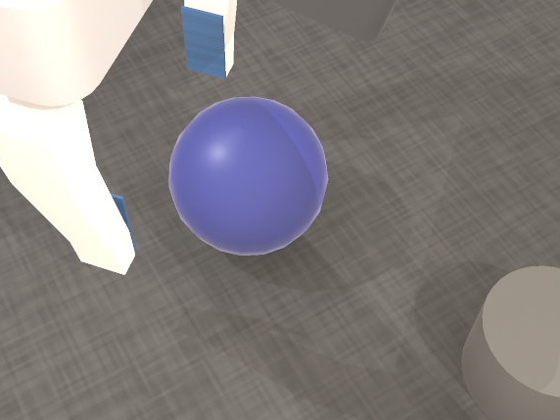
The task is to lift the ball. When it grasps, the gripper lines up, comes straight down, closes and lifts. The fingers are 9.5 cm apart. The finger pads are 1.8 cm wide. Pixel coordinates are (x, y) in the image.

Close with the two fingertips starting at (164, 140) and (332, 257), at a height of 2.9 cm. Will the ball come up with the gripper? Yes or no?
Yes
